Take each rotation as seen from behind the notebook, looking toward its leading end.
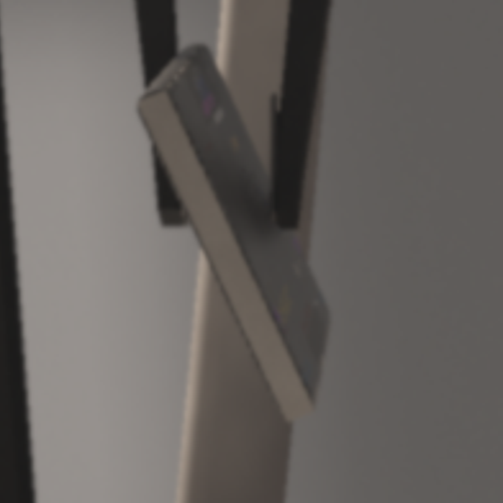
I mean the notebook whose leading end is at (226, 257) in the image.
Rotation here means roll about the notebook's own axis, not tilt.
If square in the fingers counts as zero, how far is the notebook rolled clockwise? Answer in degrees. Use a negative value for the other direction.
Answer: 24
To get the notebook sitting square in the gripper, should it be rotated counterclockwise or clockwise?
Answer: counterclockwise
